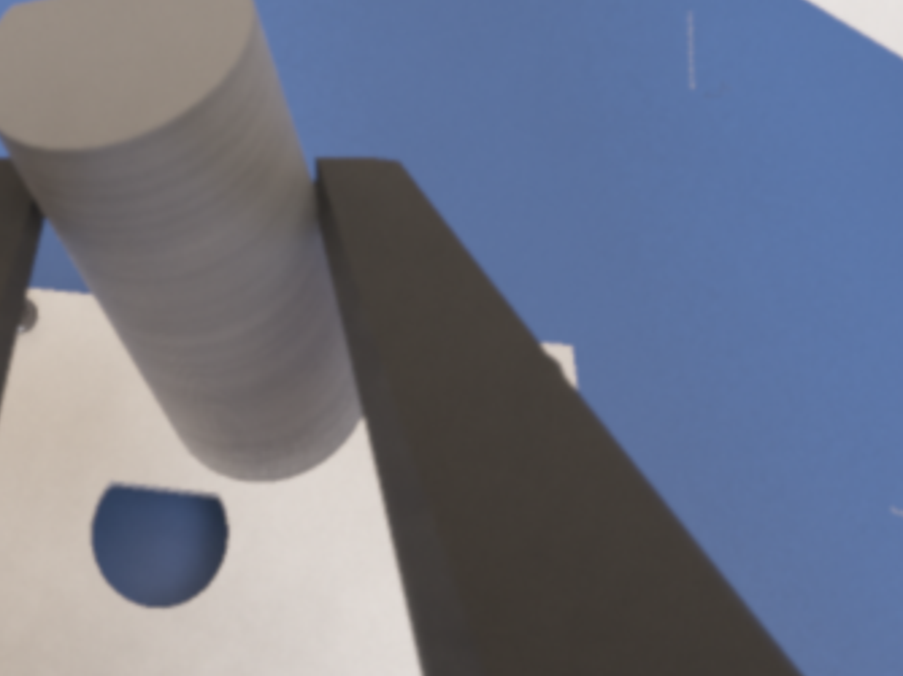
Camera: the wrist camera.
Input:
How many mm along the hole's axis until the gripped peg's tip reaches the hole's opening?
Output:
Hard to tell from nearly end-on: roughly 61 to 80 mm. A side view would settle it.
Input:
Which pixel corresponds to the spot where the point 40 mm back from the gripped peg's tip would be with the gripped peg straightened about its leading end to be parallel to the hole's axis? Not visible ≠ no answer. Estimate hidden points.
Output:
(301, 177)
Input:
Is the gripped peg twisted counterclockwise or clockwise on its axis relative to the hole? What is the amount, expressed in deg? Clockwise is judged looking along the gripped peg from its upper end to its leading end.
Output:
Counterclockwise, 6°
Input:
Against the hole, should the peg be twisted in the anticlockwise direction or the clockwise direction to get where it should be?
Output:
clockwise
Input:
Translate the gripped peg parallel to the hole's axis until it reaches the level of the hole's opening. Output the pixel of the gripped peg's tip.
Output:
(236, 552)
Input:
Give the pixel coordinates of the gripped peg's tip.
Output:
(267, 378)
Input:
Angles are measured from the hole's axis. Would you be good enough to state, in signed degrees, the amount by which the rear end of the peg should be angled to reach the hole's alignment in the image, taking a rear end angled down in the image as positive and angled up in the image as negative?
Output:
+9°
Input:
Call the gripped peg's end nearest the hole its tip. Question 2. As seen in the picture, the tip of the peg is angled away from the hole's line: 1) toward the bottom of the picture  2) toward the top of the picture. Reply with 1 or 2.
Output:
1
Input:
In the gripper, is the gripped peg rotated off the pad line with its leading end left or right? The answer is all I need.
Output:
Right
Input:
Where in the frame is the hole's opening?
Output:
(159, 529)
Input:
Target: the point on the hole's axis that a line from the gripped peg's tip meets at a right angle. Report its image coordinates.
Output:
(148, 346)
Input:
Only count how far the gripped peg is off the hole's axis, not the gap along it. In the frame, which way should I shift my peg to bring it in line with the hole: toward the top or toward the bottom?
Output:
top
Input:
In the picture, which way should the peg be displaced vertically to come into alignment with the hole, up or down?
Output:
Up
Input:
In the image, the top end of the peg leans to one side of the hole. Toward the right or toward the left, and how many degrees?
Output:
Toward the left, 16°
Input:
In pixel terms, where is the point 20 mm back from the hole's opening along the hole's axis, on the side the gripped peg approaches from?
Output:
(157, 494)
